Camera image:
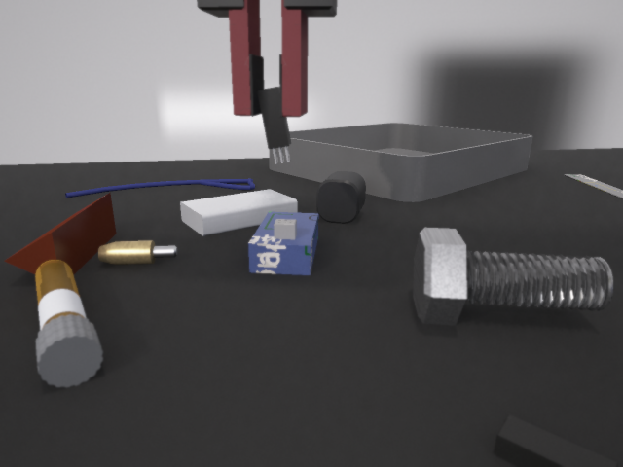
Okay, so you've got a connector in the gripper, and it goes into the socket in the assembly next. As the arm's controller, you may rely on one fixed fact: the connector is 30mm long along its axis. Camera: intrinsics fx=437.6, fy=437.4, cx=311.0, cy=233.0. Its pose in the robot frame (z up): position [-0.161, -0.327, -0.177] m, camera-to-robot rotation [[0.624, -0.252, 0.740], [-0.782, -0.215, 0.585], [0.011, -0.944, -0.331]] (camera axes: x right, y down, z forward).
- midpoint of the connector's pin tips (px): [282, 162]
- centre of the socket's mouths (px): [285, 221]
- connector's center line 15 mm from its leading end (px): [276, 125]
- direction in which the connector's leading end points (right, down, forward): [0.16, 0.94, 0.31]
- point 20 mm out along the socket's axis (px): [285, 178]
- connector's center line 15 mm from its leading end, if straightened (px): [282, 125]
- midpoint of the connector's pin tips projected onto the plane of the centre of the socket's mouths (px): [283, 229]
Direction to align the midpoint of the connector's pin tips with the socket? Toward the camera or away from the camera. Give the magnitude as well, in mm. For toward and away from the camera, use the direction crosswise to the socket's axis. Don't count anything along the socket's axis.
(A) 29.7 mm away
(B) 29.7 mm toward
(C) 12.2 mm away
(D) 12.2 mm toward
C
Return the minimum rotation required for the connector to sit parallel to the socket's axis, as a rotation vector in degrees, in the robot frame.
[8, 6, 0]
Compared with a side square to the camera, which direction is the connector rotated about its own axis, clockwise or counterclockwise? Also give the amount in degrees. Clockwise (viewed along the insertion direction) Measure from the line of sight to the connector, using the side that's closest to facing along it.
Unclear from this view: probably between 23 deg clockwise and 10 deg counterclockwise. A closer look or another angle would help.
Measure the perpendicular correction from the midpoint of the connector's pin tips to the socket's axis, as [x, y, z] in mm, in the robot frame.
[9.6, 7.5, 0.0]
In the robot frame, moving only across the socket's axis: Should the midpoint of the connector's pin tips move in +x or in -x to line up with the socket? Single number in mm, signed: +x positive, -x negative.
9.6
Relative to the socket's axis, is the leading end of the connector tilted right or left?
right
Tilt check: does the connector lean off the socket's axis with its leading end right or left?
right
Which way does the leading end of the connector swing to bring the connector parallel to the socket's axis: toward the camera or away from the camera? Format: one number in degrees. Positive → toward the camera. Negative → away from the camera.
-1
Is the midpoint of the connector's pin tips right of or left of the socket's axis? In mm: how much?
0.8 mm left
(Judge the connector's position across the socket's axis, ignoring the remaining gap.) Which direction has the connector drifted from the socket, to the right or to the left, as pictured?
It has drifted to the left.
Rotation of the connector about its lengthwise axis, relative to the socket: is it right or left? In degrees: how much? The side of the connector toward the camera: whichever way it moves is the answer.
Hard to tell from this view: somewhere between 10 deg left and 23 deg right. A closer look or another angle would help.
